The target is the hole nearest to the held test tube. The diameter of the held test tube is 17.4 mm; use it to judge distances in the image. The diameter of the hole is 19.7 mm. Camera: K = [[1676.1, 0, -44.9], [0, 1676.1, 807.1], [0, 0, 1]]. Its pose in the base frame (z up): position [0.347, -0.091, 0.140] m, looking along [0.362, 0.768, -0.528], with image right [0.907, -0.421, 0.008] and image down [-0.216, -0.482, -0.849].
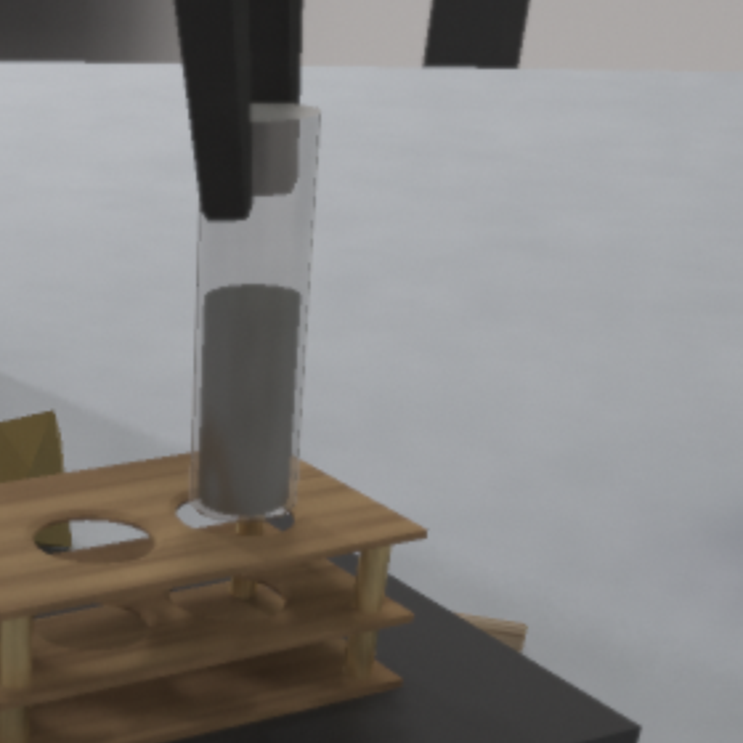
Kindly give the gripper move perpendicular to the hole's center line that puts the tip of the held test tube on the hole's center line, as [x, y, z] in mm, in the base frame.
[0.6, 2.6, 0.0]

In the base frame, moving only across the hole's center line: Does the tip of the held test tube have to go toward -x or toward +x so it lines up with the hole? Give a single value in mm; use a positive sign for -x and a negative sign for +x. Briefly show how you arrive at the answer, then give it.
Move to the right ≈ -1.0 mm, along [0.82, -0.58, 0.00]
Move away from the viewer ≈ 2.4 mm, along [0.58, 0.82, 0.00]
x: -1.0 × 0.82 + 2.4 × 0.58 = 0.6 mm
So: -0.6

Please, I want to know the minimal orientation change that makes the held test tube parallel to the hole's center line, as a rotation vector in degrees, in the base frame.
[2, 2, 0]
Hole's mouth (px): (235,510)
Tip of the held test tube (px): (242,506)
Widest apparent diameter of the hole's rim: 119 px
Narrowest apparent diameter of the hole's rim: 44 px
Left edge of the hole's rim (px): (176,505)
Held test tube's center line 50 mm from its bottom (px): (257,187)
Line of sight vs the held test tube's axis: 70°
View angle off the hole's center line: 69°
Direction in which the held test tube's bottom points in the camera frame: [0.04, 0.86, 0.51]
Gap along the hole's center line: 1.7 mm
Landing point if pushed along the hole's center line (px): (241,515)
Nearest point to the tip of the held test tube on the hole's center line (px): (236,500)
